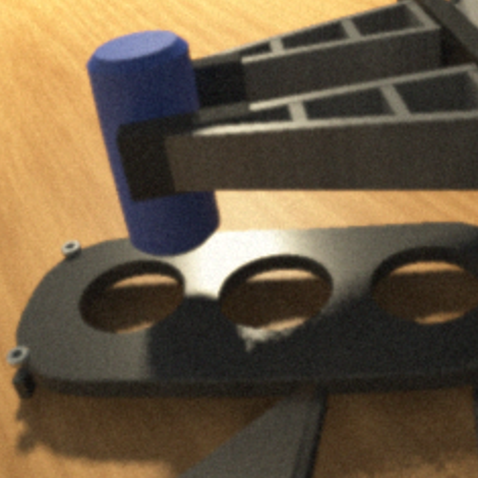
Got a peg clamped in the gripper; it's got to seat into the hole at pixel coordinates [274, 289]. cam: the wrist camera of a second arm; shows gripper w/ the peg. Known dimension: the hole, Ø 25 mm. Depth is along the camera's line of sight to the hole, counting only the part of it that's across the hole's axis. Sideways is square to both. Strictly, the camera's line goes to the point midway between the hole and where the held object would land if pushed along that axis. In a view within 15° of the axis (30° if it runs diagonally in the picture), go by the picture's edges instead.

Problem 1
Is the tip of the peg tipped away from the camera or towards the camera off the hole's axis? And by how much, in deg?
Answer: towards, 2.1 deg
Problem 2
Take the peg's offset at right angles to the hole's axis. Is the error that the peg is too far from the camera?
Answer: Yes
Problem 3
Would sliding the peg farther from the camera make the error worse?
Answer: Yes
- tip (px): [176, 235]
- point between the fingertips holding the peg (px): [129, 131]
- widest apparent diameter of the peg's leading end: 74 px
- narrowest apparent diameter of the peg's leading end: 39 px
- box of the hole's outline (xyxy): [217, 253, 333, 329]
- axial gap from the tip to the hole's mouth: 11.0 mm
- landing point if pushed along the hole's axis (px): [187, 275]
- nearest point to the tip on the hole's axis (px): [266, 247]
